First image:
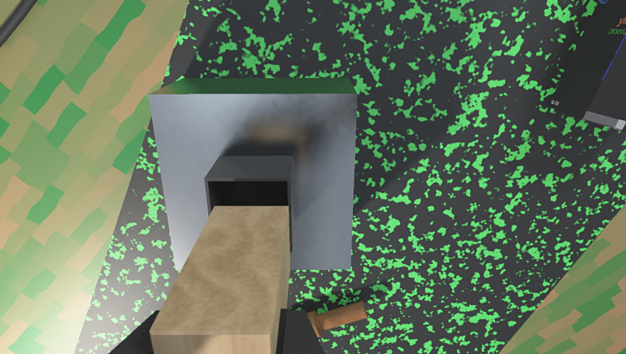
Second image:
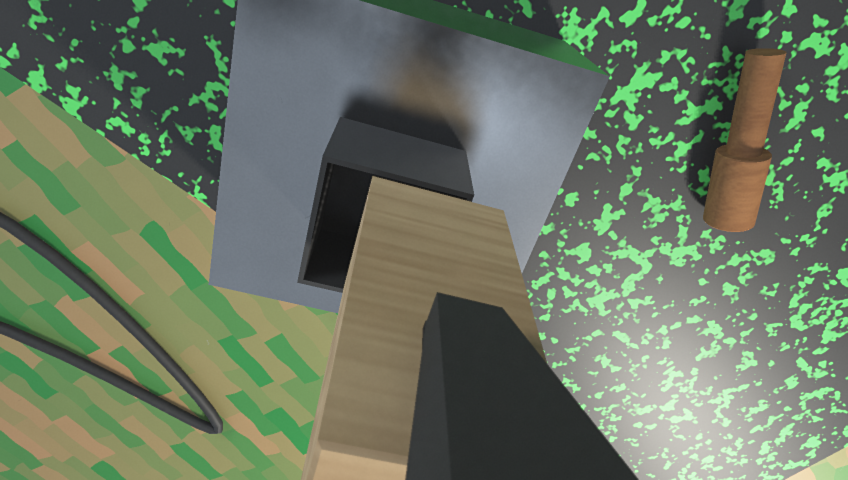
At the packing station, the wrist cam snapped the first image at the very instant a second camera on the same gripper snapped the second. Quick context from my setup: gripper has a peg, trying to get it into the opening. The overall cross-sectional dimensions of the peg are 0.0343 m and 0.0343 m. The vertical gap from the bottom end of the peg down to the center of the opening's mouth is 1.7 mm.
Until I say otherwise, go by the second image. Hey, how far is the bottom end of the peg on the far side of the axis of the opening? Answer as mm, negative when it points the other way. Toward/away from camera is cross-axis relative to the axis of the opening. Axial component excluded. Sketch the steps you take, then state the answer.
The second image: tip at [420, 248], opening at [381, 240]
The first image: tip at [253, 237], opening at [249, 216]
Let g be the gap along the axis, d the offset away from the second image's camera, and s the offset to the right in the second image
s ≈ 10.5 mm
In the second image it looks 0.7 mm out along the axis: 0.5 g + 0.86 d - 0.06 s = 0.7
In the first image it looks 4.8 mm across the axis (right is positive): -0.87 d + 0.5 s = 4.8
Solving: g = 1.8 mm, d = 0.5 mm
Answer: 0.5

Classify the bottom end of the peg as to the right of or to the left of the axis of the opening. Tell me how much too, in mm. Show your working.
Tip at [420, 248], opening at [381, 240]
Gap along the axis ≈ 1.7 mm
Pushed straight in, it lands at [420, 245]
Its miss has a component of 39.3 px right
Scale that way ≈ 3.73 px/mm
Offset = 39.3 / 3.73 = 10.5 mm
Answer: right, 10.5 mm

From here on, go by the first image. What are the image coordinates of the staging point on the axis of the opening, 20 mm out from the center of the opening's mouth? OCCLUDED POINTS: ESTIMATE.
[243, 238]

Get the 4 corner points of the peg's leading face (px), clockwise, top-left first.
[216, 206], [287, 206], [288, 266], [222, 266]

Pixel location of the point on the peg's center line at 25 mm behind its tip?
[245, 267]

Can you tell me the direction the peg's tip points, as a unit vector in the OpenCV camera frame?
[0.00, -0.37, 0.93]

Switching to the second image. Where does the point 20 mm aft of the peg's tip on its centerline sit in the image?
[420, 292]

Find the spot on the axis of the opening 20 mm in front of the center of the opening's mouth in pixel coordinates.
[375, 283]

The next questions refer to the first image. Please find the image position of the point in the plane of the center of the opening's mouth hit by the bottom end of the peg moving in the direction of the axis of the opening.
[254, 235]

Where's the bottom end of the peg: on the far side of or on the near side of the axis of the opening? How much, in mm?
far side, 9.5 mm

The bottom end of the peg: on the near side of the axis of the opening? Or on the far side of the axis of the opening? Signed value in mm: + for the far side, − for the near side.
9.5

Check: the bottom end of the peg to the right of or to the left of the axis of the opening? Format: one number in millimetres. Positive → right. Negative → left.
4.6

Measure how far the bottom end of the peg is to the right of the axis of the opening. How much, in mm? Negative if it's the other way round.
4.6
